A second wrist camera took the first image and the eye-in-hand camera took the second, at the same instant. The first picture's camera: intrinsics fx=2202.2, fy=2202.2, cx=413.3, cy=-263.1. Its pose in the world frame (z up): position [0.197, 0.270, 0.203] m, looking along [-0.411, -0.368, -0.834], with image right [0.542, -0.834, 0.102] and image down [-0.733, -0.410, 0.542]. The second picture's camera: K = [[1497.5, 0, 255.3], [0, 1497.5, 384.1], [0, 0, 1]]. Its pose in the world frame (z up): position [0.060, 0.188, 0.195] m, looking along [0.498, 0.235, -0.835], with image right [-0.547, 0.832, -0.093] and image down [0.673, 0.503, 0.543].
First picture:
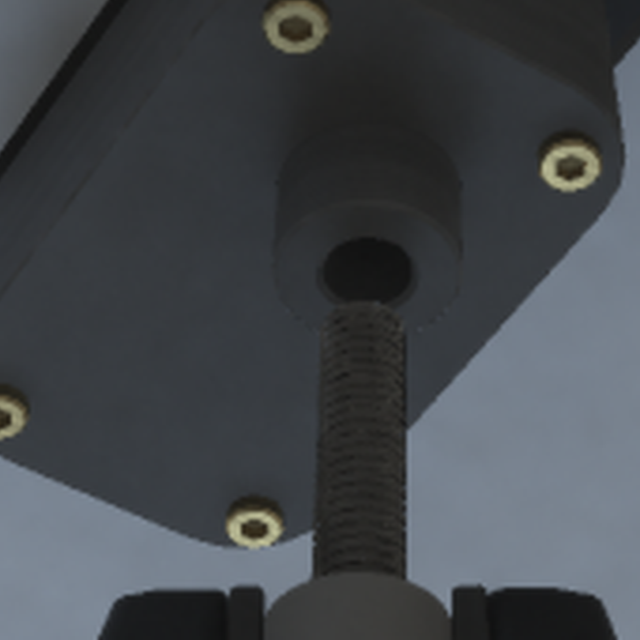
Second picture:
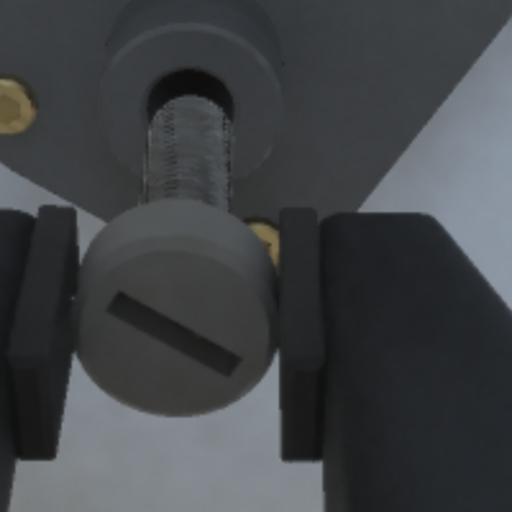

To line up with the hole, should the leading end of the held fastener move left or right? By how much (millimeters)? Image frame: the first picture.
right, 0.2 mm
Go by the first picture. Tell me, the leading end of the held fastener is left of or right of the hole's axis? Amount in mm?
left, 0.2 mm
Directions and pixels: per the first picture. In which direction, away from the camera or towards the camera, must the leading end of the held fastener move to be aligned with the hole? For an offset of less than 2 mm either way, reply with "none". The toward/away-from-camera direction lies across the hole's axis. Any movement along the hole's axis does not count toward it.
none
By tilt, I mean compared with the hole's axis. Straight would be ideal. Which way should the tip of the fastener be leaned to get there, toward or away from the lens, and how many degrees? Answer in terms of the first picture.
Away from the lens, 4.8°
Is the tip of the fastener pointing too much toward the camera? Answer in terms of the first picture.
Yes
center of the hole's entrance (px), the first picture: x=367, y=276
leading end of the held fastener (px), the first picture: x=363, y=328
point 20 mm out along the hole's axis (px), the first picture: x=364, y=501
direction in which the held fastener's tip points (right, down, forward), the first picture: [0.00, -0.56, 0.83]
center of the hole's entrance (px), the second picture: x=190, y=112
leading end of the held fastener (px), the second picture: x=191, y=134
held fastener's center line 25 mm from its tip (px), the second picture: x=176, y=307
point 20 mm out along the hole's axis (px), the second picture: x=179, y=258
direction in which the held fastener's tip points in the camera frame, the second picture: [0.00, -0.53, 0.85]
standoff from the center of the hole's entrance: 4.5 mm
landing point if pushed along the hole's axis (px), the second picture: x=193, y=105
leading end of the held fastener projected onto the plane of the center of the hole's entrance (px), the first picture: x=364, y=282
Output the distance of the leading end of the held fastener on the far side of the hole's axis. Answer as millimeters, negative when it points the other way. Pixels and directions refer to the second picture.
-0.6
